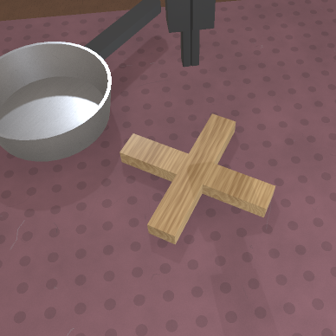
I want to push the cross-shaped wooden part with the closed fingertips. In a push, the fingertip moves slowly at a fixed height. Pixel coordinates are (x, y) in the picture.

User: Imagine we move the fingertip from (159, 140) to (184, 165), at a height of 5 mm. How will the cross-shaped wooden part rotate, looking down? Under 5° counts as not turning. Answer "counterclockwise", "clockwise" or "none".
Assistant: counterclockwise
